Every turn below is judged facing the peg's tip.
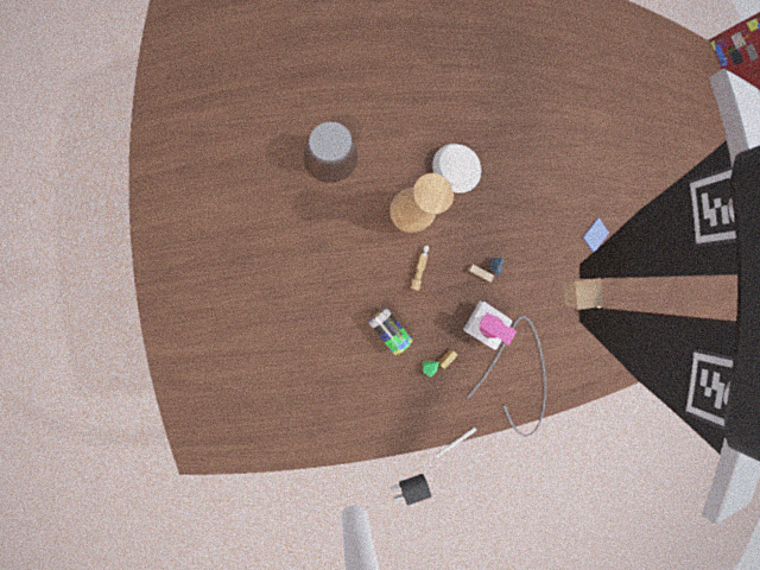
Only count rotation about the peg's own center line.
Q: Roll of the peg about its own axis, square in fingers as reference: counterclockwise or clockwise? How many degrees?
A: clockwise, 7°
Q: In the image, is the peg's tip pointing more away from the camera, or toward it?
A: away
